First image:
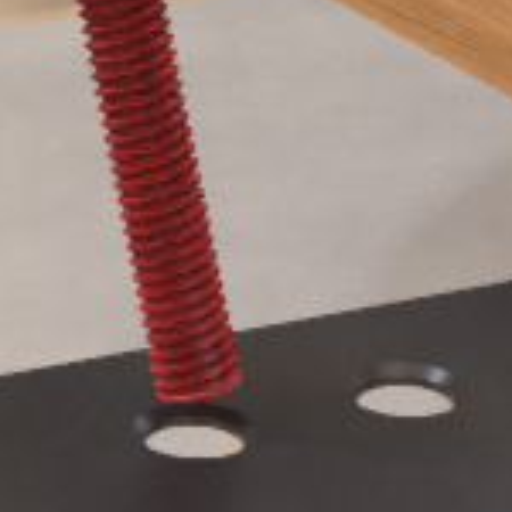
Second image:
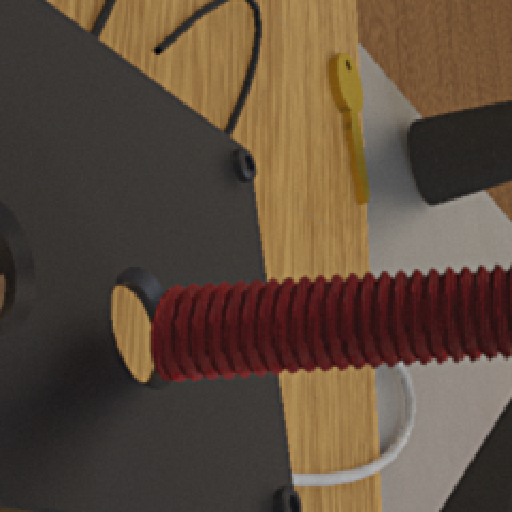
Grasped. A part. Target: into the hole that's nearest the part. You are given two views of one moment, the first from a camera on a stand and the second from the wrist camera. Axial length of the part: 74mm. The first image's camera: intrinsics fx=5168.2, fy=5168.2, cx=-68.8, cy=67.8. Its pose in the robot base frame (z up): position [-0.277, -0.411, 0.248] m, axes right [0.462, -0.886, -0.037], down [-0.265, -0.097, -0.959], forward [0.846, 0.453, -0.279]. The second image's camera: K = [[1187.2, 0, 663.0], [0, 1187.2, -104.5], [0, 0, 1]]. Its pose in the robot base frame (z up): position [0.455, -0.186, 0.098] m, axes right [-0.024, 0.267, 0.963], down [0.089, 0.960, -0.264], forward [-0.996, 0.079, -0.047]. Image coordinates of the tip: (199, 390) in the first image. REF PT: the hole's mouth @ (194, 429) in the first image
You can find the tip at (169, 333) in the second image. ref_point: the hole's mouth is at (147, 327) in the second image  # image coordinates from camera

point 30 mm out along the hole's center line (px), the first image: (202, 223)
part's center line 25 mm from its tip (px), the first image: (163, 210)
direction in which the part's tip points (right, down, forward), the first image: [0.20, 0.96, 0.19]
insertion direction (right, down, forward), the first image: [-0.01, 0.92, 0.39]
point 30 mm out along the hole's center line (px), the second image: (359, 243)
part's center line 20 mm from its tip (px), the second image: (322, 323)
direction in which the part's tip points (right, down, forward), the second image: [-1.00, 0.08, 0.03]
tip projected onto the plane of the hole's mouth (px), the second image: (139, 345)
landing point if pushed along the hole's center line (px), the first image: (198, 418)
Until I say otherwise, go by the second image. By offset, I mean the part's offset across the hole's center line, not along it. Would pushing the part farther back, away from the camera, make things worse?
No
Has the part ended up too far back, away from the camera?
No
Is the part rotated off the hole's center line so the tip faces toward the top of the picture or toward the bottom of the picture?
up
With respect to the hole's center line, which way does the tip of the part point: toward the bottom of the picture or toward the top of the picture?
up
